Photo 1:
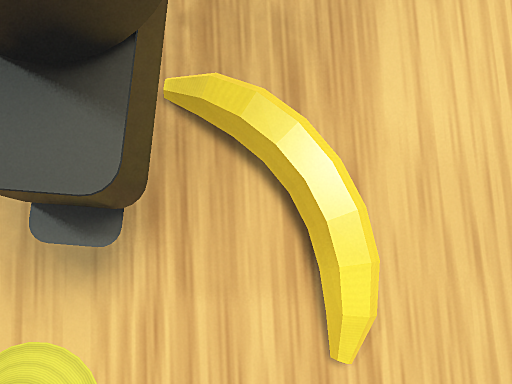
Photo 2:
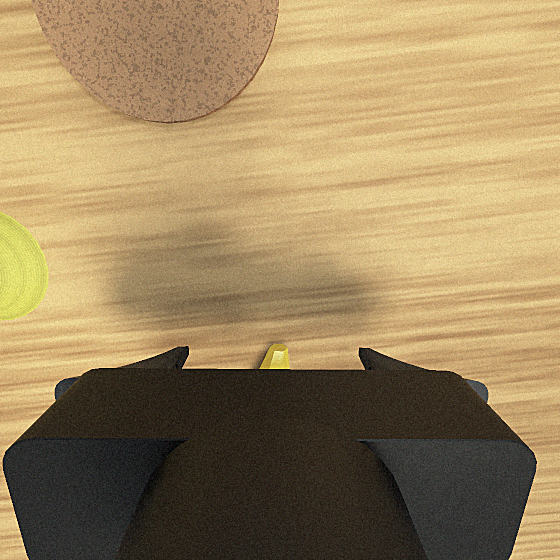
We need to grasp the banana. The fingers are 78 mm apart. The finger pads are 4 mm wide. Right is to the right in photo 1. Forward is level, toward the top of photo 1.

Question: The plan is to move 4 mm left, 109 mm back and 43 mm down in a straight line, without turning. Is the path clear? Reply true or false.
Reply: false
